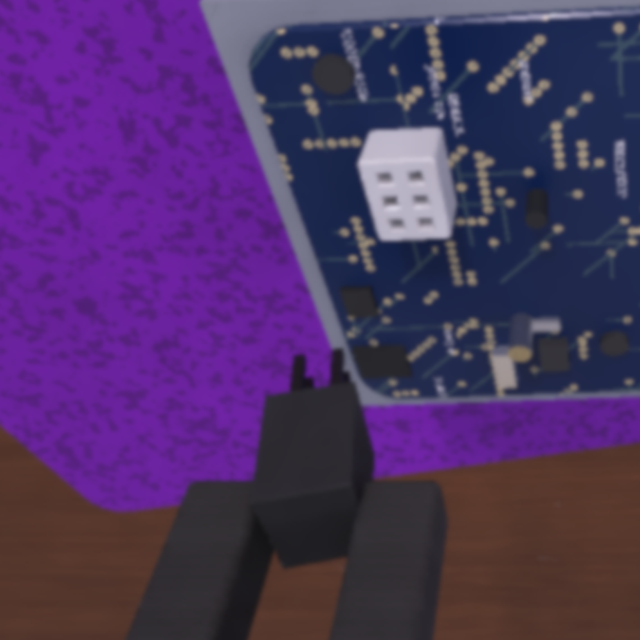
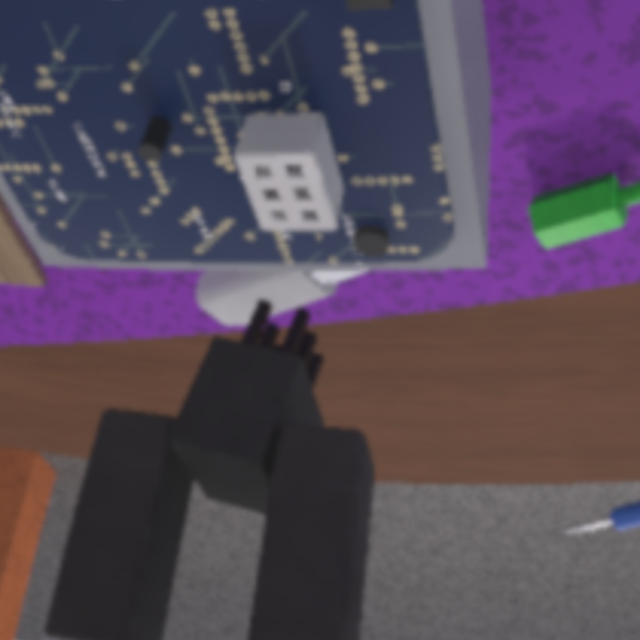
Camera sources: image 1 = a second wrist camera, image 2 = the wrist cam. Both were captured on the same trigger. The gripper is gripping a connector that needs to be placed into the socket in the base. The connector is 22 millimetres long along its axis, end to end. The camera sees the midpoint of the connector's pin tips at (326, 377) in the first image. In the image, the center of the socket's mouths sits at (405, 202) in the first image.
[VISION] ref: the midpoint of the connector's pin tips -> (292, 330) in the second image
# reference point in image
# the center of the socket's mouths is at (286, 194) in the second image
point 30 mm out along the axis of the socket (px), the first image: (366, 347)
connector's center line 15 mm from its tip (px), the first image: (319, 474)
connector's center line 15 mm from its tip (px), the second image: (251, 431)
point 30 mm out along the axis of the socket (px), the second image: (250, 361)
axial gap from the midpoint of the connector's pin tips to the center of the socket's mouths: 29.4 mm
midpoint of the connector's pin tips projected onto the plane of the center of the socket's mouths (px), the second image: (324, 162)
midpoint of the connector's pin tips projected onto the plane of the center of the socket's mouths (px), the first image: (370, 234)
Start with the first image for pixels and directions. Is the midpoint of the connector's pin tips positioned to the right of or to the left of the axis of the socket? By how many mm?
4.1 mm left
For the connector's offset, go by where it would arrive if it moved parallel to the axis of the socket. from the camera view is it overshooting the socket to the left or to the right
to the left
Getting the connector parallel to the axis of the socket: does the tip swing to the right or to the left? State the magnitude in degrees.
11° right
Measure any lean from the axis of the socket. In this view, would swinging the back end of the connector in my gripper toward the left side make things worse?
No
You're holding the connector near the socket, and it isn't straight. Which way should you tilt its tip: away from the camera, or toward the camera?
toward
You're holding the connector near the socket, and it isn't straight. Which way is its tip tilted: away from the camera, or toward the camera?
away
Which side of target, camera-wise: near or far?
Far.
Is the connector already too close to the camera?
No
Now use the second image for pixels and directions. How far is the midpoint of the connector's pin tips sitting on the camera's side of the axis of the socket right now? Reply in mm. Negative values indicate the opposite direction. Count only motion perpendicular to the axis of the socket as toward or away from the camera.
9.1
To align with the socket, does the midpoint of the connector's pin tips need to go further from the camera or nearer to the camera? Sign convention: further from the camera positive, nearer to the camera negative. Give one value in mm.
9.1
